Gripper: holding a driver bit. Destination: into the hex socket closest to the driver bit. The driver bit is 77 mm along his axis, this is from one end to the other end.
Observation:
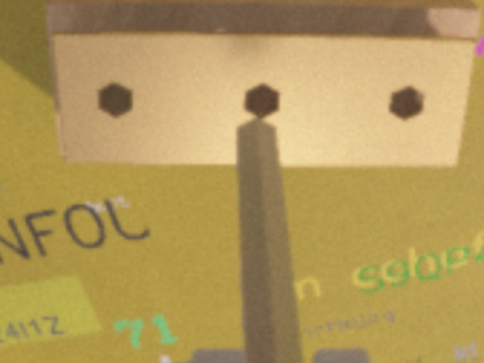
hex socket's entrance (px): [262, 101]
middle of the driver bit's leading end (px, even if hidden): [255, 134]
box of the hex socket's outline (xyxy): [244, 83, 280, 118]
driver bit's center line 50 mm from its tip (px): [271, 340]
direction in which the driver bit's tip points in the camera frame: [-0.03, -0.54, 0.84]
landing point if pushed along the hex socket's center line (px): [253, 89]
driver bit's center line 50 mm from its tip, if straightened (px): [264, 319]
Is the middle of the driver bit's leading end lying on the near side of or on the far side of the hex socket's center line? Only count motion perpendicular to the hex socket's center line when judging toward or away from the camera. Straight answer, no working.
near side
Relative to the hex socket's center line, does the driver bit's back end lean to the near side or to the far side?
far side
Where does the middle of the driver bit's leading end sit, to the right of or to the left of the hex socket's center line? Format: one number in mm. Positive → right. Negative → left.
-1.6
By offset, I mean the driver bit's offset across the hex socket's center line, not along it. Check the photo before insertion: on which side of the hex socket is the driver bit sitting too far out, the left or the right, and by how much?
The left, 1.6 mm
